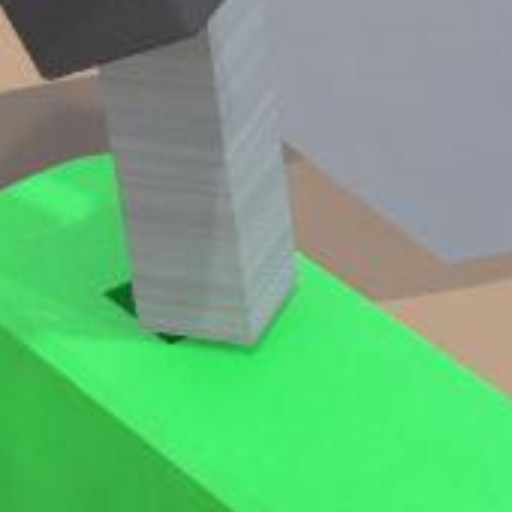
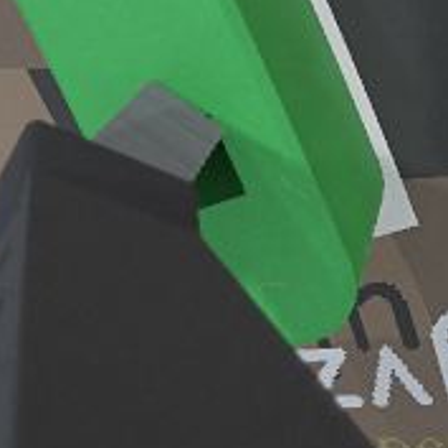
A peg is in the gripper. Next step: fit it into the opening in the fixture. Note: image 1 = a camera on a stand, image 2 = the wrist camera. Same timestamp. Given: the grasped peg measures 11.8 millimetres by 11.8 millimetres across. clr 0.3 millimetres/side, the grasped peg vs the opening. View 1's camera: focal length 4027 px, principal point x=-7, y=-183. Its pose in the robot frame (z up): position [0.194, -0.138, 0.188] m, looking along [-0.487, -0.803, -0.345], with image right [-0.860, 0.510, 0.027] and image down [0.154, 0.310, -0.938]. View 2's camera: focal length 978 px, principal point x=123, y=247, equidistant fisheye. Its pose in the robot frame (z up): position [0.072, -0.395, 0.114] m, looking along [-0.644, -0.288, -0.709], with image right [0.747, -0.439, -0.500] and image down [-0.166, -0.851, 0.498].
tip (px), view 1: x=219, y=303
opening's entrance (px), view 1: x=188, y=294
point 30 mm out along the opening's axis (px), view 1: x=148, y=29
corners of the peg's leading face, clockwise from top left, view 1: x=186, y=263, x=298, y=277, x=252, y=345, x=138, y=329
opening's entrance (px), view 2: x=189, y=168
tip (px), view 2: x=167, y=137
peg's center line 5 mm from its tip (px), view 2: x=155, y=151
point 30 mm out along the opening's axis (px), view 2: x=112, y=273
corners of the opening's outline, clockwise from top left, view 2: x=131, y=142, x=209, y=113, x=247, y=194, x=169, y=219
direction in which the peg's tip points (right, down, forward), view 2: [0.34, -0.45, 0.82]
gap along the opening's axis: 1.5 mm
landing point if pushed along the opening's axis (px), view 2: x=170, y=133
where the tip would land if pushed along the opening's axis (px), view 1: x=221, y=316
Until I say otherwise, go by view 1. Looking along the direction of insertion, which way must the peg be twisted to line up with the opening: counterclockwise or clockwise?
clockwise
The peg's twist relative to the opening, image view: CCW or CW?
CCW
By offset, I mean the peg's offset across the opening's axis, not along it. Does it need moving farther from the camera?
Yes.
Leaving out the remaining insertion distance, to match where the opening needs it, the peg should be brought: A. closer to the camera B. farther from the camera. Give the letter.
B
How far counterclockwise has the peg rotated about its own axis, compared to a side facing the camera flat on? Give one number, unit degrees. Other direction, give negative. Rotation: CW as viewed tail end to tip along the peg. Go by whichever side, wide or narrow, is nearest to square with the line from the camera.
-27
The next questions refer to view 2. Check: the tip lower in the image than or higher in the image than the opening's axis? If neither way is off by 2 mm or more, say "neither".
higher
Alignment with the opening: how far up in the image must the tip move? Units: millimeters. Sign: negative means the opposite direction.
-4.6
